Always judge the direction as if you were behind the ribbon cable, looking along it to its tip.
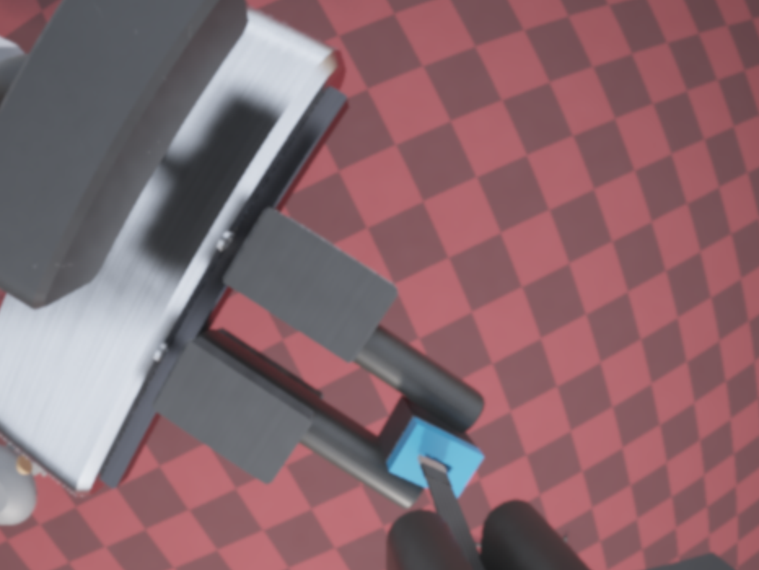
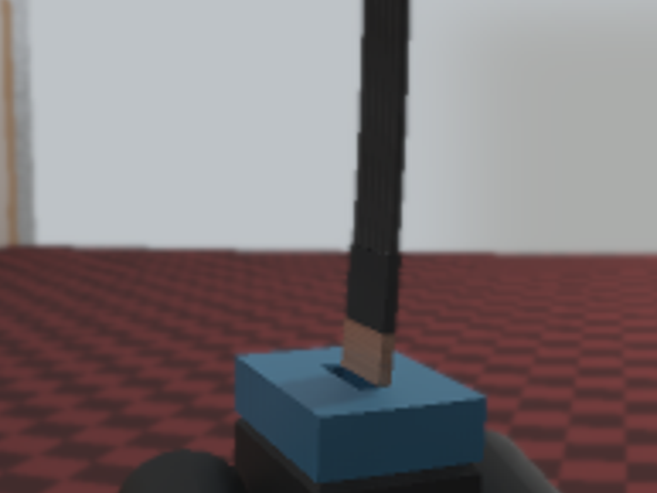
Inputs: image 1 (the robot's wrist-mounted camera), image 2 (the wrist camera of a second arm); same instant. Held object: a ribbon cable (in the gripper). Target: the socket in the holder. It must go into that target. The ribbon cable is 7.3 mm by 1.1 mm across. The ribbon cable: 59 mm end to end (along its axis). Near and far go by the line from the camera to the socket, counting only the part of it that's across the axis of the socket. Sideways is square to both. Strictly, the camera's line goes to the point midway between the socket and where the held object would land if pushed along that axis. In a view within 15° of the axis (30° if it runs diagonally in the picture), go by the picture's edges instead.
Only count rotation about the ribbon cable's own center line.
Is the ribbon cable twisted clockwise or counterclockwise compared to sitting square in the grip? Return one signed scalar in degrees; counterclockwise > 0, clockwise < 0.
-29
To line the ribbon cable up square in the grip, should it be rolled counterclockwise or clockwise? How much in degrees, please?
counterclockwise, 29 degrees
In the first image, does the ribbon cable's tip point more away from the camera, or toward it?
away
